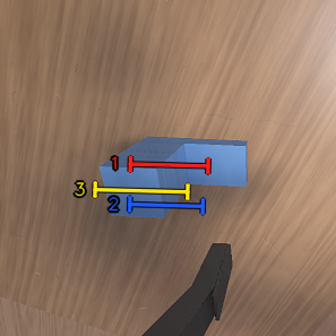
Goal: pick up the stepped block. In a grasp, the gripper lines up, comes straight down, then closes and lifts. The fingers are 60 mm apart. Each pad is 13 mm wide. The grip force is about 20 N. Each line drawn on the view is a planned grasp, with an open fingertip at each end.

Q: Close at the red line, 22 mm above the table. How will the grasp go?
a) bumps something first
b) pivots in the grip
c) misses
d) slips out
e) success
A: e
